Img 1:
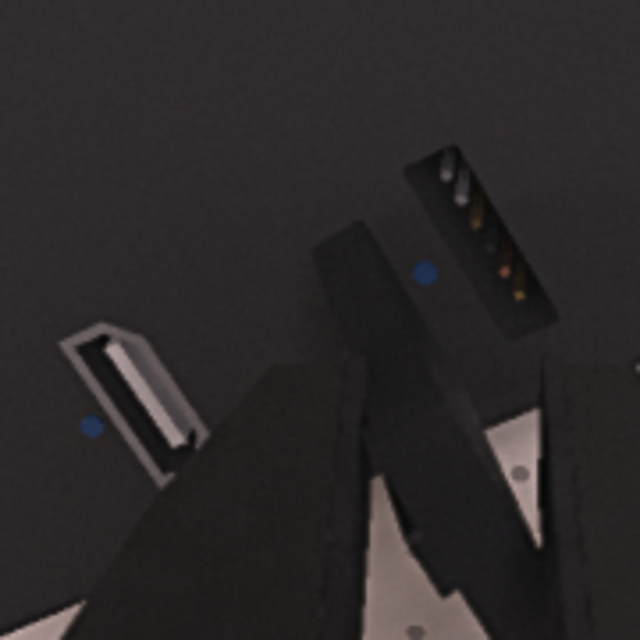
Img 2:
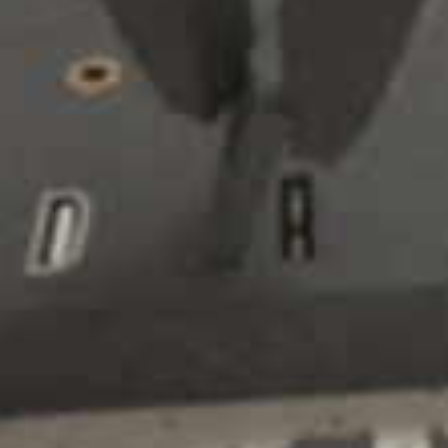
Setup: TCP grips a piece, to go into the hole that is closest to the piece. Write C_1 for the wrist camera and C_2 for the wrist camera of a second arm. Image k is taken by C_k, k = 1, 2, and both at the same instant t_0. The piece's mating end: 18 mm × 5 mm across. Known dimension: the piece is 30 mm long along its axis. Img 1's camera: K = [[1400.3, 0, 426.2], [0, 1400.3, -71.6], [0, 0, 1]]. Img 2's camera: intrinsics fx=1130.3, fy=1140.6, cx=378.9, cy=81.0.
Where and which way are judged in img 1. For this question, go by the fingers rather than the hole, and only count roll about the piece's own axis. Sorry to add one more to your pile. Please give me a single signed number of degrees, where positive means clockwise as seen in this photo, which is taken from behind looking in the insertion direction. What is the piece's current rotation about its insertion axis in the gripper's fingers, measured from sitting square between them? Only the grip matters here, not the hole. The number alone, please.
-28

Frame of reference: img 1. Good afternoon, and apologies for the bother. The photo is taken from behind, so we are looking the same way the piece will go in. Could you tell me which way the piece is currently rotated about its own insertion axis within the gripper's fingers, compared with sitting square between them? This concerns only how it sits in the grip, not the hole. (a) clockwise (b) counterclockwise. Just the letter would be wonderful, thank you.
b

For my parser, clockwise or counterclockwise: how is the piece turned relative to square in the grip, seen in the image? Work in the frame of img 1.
counterclockwise

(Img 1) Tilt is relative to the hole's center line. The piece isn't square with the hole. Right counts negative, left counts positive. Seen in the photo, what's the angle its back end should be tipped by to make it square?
17°

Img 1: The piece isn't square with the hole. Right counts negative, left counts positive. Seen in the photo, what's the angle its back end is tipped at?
-17°

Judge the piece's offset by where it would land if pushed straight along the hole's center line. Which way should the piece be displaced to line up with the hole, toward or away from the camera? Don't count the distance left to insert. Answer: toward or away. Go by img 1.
toward

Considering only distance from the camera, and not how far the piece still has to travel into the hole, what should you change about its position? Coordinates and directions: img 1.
Move it closer to the camera

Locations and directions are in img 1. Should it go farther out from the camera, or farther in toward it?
Farther in toward the camera, 7.2 mm.

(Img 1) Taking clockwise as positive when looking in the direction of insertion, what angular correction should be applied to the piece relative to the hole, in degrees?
-2°

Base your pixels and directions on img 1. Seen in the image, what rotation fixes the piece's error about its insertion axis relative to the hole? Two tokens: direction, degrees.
anticlockwise 2

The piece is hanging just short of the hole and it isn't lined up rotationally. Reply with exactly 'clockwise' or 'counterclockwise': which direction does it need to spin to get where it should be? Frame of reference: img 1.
counterclockwise

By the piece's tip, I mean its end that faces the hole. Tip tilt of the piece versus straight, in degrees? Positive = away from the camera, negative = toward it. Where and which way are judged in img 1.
+7°

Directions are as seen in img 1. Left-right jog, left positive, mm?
-6.9 mm

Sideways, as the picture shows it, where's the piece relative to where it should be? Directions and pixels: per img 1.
Too far left
